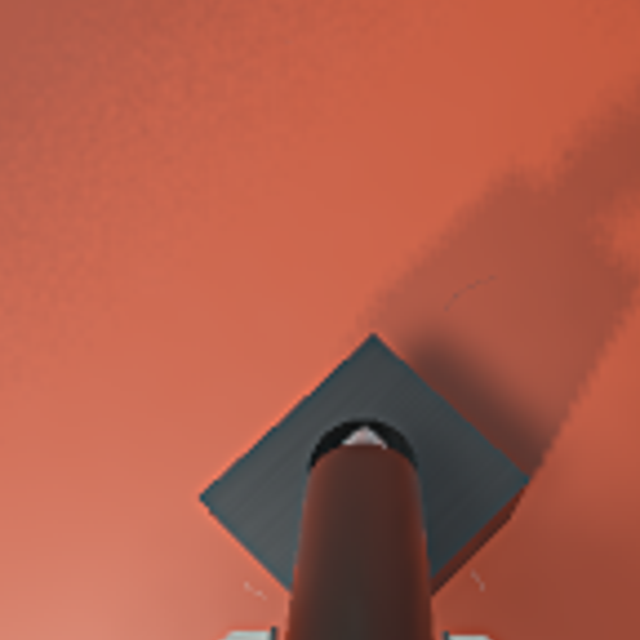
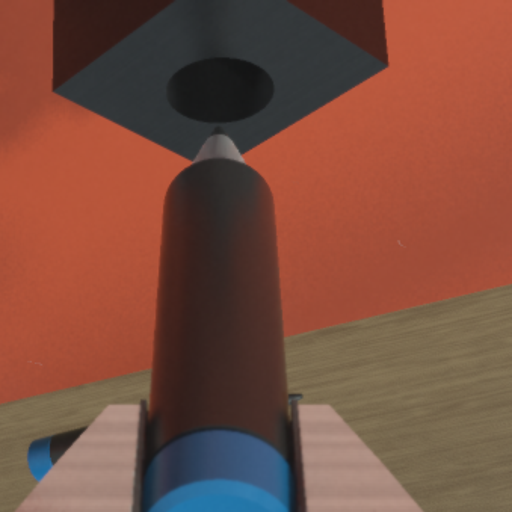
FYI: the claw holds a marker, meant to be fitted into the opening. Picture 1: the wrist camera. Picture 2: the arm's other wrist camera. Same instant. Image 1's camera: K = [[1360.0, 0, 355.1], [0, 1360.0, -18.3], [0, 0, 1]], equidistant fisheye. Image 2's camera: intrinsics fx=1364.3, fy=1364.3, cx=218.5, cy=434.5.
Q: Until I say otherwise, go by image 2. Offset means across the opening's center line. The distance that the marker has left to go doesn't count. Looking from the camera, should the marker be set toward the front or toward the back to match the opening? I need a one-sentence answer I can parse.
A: It should be set toward the front.
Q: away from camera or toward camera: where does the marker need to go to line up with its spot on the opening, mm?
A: toward camera, 6.2 mm
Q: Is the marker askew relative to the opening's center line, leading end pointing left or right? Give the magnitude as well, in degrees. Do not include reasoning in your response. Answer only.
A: 1° right
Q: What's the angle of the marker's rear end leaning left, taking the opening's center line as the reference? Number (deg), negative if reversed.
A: 1
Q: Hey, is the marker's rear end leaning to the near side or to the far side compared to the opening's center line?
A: Near side
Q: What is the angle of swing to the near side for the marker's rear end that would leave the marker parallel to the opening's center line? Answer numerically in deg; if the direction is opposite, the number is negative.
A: -32
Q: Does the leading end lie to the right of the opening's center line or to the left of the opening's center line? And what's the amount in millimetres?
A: 0.4 mm left
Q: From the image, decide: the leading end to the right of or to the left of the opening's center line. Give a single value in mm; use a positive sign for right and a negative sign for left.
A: -0.4
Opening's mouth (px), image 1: (362, 471)
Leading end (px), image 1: (365, 429)
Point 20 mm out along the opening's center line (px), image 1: (358, 446)
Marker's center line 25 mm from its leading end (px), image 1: (363, 490)
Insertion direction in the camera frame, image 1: [0.04, 0.51, 0.86]
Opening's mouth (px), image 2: (220, 91)
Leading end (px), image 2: (218, 130)
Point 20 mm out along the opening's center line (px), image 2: (224, 203)
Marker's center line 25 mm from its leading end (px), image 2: (218, 202)
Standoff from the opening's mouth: 2.9 mm
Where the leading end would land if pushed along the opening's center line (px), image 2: (218, 115)
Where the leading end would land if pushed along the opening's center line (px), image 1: (365, 433)
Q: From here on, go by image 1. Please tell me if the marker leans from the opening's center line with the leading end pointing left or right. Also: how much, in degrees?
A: 1° left
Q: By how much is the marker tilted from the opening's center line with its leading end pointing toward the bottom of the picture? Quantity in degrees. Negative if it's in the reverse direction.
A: -32
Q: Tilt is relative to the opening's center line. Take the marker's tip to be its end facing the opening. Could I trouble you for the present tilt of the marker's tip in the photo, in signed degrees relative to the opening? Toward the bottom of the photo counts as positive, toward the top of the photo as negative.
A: -32°
